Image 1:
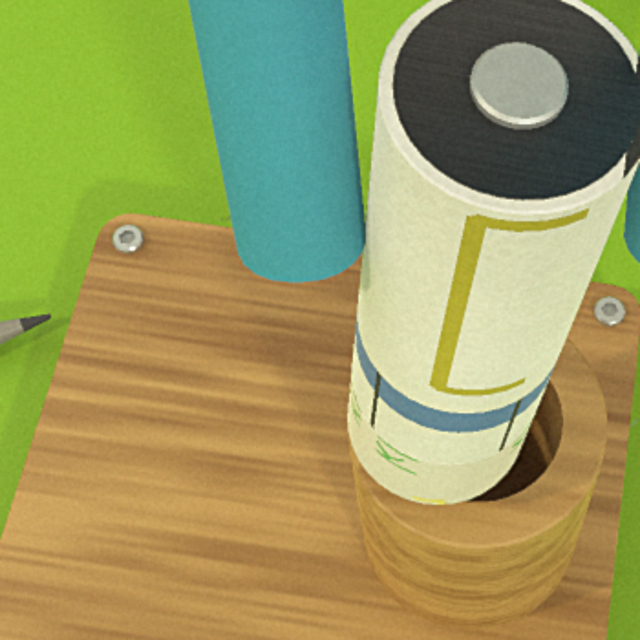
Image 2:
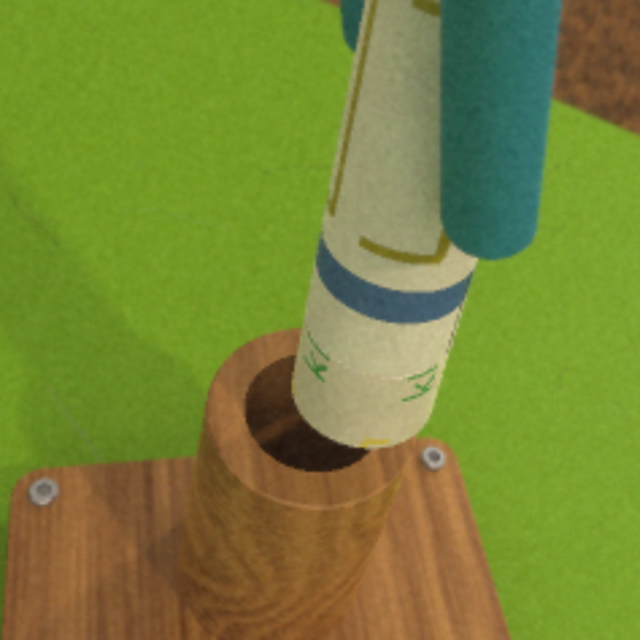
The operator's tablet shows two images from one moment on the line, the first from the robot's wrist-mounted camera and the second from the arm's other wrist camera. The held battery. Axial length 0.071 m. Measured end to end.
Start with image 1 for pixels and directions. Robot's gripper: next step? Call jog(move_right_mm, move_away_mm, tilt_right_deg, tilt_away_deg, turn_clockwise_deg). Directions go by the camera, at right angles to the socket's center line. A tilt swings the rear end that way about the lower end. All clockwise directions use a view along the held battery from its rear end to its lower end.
jog(5.1, 4.1, -5, 0, 0)
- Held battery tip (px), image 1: (436, 419)
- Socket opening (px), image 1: (478, 419)
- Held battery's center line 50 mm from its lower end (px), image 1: (486, 217)
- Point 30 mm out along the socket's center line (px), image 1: (485, 320)
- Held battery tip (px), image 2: (362, 391)
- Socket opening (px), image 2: (314, 410)
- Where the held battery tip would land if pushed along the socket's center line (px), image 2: (349, 433)
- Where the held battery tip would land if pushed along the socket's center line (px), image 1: (436, 448)

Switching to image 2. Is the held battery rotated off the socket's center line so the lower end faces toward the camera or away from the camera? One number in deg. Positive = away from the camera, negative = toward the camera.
-4

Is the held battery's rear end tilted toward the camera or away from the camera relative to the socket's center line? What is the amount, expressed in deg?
Away, 4°

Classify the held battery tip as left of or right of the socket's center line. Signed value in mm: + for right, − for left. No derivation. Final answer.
6

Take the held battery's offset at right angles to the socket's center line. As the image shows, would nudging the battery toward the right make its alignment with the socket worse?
Yes
